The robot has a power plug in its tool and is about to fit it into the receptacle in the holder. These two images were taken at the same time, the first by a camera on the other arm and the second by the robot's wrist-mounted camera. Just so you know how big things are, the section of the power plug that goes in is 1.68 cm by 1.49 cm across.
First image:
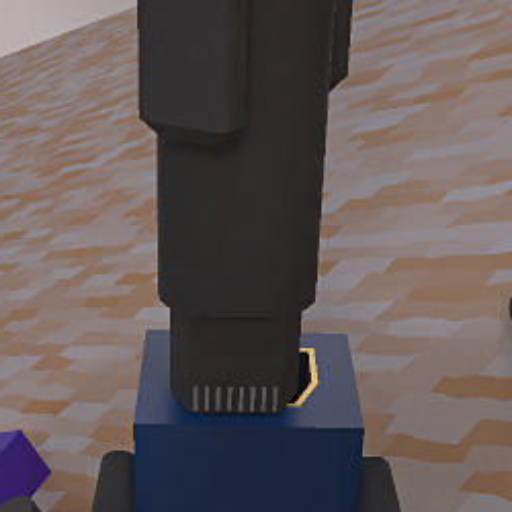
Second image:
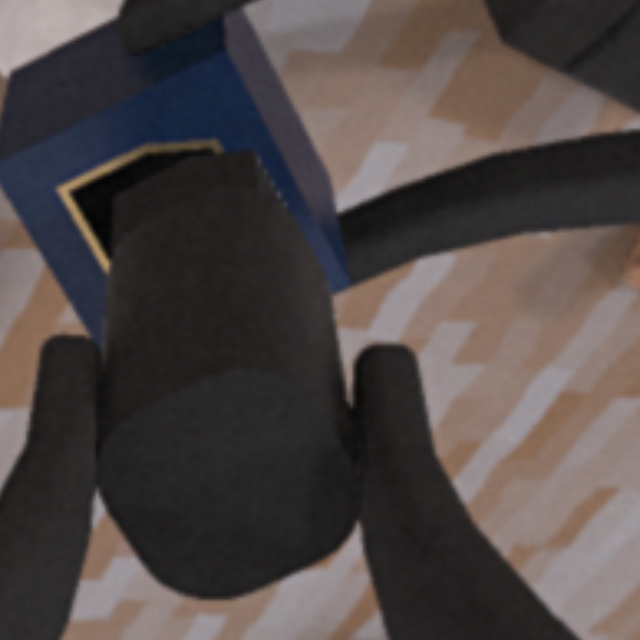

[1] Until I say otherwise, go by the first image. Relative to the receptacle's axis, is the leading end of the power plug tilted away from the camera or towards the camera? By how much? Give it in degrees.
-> 0 deg

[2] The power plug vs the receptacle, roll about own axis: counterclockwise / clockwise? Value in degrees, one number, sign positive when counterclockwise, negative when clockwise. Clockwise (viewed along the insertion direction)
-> 2

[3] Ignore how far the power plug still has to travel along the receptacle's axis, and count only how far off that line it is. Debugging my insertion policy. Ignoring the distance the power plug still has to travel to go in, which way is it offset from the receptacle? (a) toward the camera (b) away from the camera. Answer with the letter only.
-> a

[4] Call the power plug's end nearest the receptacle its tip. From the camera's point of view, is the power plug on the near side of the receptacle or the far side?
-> The near side.
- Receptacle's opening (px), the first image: (247, 375)
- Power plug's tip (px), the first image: (233, 386)
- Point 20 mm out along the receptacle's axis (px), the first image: (252, 236)
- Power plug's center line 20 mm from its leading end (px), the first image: (237, 244)
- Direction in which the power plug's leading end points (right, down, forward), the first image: [-0.01, 0.86, 0.51]
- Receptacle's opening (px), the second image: (172, 227)
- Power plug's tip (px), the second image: (216, 228)
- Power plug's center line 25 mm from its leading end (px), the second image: (222, 338)
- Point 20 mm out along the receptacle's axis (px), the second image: (172, 313)
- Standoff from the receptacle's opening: 1 mm
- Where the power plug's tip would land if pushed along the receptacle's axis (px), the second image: (216, 226)
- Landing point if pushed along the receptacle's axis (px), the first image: (233, 389)
